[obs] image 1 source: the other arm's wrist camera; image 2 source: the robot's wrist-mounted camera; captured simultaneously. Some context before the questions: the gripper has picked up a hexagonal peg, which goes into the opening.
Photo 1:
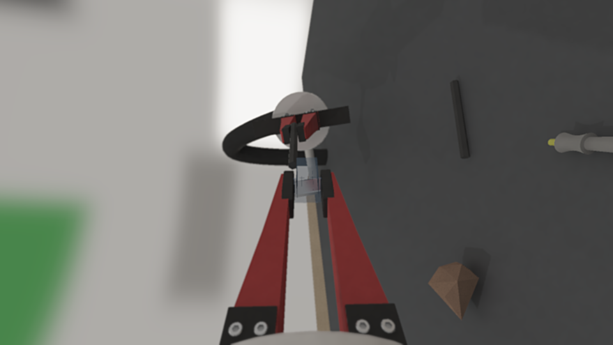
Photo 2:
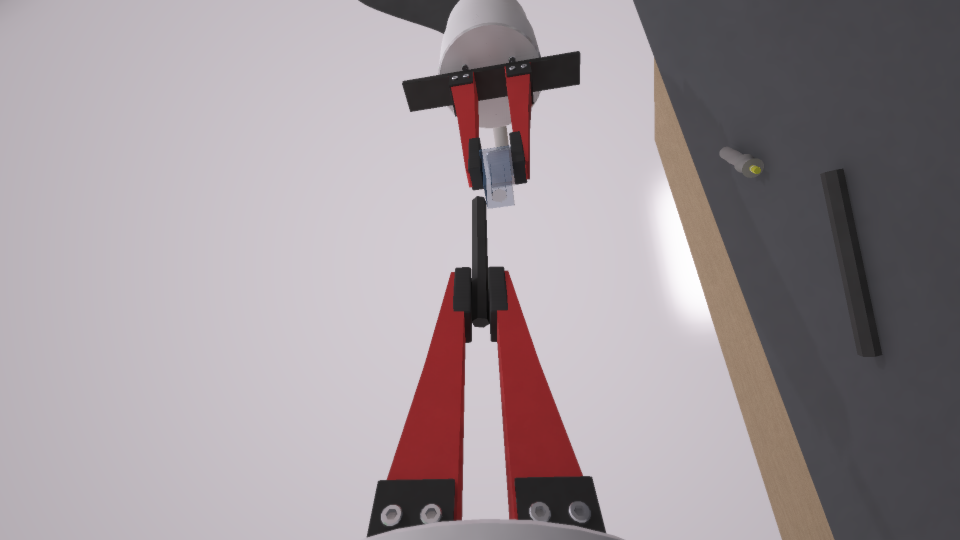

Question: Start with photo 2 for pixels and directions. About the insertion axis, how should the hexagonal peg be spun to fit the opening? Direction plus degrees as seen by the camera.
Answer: CW 9°

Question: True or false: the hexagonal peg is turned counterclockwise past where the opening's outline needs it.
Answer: True

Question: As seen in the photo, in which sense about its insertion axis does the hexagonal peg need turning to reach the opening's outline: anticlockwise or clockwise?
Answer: clockwise

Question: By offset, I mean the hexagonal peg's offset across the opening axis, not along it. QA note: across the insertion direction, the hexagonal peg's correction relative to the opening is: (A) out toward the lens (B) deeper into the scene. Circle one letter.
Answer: A

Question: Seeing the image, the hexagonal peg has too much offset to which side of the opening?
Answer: The left
